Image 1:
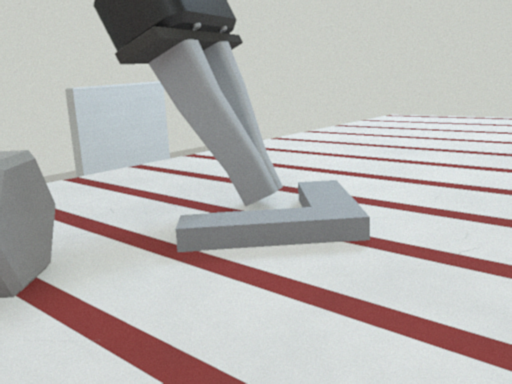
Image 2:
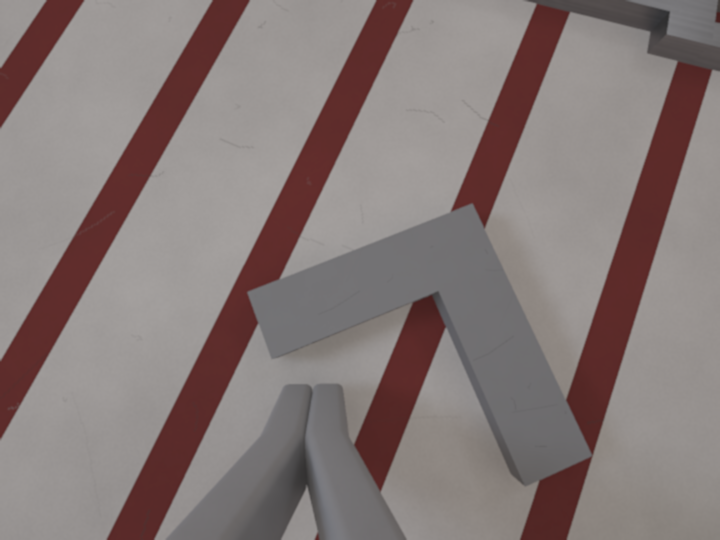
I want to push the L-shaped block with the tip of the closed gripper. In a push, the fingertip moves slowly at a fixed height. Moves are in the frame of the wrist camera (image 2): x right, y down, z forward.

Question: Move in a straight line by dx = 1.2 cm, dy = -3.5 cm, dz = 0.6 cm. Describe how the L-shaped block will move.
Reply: It slides, and turns clockwise by about 20° (seen from above).

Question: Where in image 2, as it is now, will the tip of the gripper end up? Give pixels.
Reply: (355, 292)

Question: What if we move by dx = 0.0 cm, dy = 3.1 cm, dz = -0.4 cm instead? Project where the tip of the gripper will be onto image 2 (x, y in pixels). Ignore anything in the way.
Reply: (312, 525)

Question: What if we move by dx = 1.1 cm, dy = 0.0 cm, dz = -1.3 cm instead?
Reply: (348, 430)

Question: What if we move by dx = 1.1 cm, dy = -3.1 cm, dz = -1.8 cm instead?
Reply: (347, 314)
